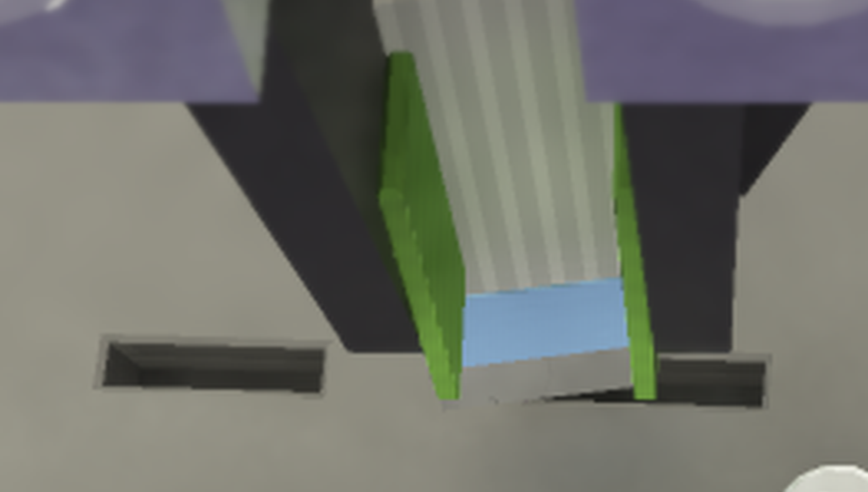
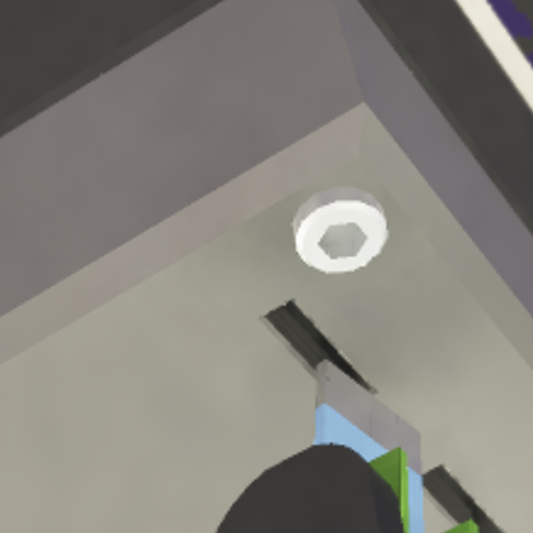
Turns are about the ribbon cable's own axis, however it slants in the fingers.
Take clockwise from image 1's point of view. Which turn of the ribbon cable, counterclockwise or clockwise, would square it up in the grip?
Clockwise
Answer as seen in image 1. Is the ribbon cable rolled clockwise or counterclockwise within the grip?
Counterclockwise
